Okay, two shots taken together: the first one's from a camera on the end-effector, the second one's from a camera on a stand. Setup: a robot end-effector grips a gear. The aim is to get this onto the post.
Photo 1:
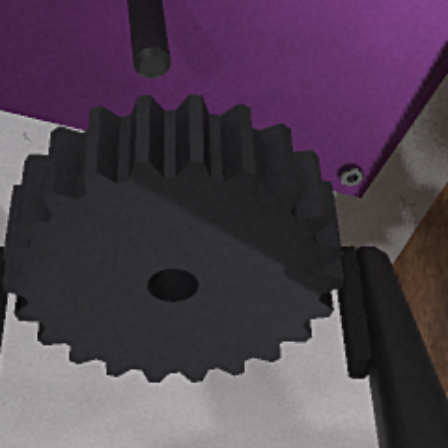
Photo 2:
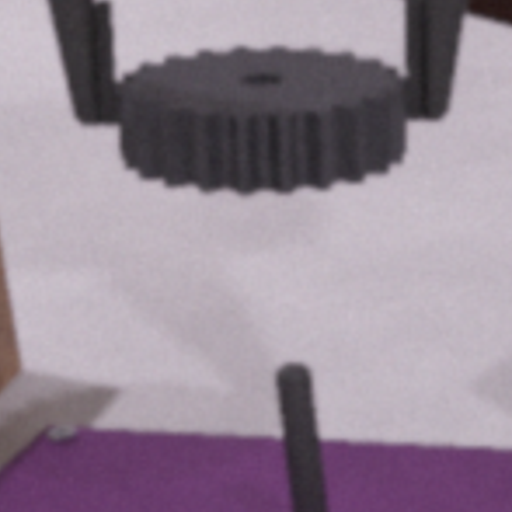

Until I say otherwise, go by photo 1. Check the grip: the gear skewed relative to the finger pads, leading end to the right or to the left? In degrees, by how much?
0 degrees
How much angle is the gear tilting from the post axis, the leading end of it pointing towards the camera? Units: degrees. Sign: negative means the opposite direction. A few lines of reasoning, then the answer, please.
Leading end at [172, 219]
10 mm back along its center line: [172, 279]
If it were straight, that would be at [179, 278]
The difference has a component of 1.1 px further from the camera
At about 5.56 px/mm, that's 1.1 / 5.56 = 0.2 mm
Its tail end leans asin(0.2 / 10) = 1° that way, so its leading end points nearer to the camera
Final answer: +1
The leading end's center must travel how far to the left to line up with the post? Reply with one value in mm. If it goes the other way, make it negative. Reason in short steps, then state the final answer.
Leading end at [172, 219], post at [152, 66]
Gap along the axis ≈ 32.0 mm
Pushed straight on, it lands at [154, 67]
Its miss has a component of 1.8 px to the right
Scale that way ≈ 6.8 px/mm
Offset = 1.8 / 6.8 = 0.3 mm
Final answer: +0.3
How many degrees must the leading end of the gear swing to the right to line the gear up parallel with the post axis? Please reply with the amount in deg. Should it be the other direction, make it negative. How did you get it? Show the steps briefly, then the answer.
Leading end at [172, 219]
10 mm back along its center line: [172, 279]
If it were straight, that would be at [179, 278]
The difference has a component of 7.2 px to the left
At about 8.33 px/mm, that's 7.2 / 8.33 = 0.9 mm
Its tail end leans asin(0.9 / 10) = 5° that way, so its leading end points to the right
Final answer: -5
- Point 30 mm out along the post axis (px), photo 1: [169, 208]
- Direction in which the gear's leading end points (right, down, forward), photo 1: [0.00, -0.76, 0.65]
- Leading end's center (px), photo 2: [264, 155]
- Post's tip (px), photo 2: [292, 366]
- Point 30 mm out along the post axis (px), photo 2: [267, 169]
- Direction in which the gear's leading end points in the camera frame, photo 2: [0.00, 0.89, 0.45]
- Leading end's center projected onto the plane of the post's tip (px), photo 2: [290, 366]
